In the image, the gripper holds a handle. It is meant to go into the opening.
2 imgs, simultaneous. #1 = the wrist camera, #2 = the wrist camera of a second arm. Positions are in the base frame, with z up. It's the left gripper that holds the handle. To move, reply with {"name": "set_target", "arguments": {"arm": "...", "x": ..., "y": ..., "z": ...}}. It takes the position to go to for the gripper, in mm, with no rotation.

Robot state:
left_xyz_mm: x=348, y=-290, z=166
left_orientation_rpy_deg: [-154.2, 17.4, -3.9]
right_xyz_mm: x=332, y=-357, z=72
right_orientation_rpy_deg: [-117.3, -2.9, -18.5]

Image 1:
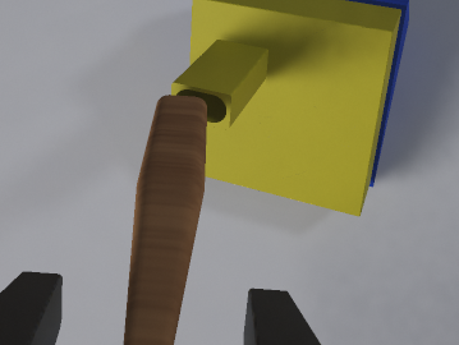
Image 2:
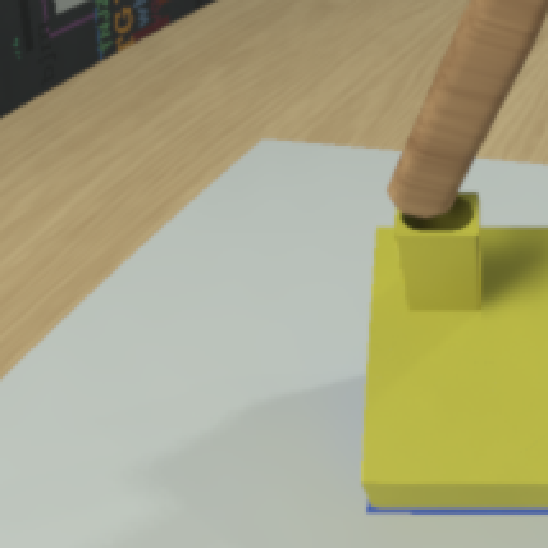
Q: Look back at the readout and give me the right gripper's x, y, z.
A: x=332, y=-357, z=72
